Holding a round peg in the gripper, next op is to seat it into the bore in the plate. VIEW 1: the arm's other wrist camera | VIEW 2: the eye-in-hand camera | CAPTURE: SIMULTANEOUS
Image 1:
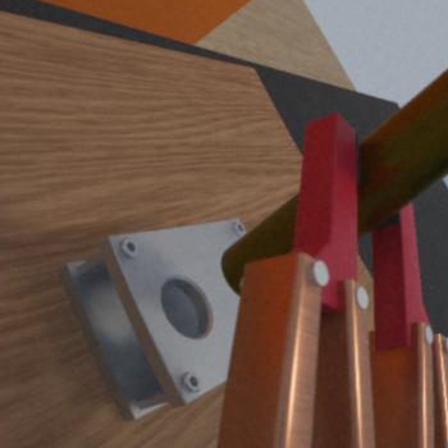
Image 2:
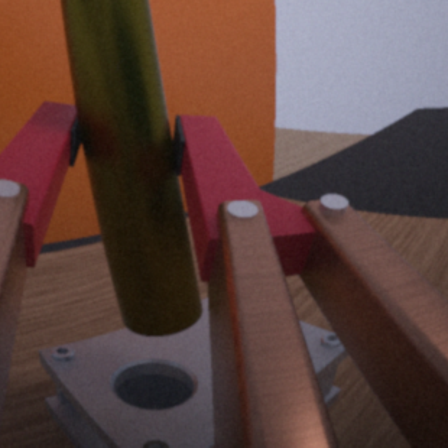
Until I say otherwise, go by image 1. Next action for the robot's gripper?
Swing the round peg's tail end 5.7 deg toward the bottom of the picture and 8.9 deg to the far side, pivoting on its leading end. Shift the round peg 1 mm toward the bottom of the picture and 3 mm to the near side. Then push it straight in.
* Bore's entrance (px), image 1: [187, 306]
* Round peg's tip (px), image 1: [248, 273]
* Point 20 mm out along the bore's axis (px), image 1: [229, 286]
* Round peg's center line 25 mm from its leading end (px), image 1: [300, 236]
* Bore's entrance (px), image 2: [154, 383]
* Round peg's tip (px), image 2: [162, 313]
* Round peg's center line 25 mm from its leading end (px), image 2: [145, 238]
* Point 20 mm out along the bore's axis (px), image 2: [155, 336]
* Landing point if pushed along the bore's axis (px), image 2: [160, 377]
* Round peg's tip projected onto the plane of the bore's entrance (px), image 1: [191, 302]
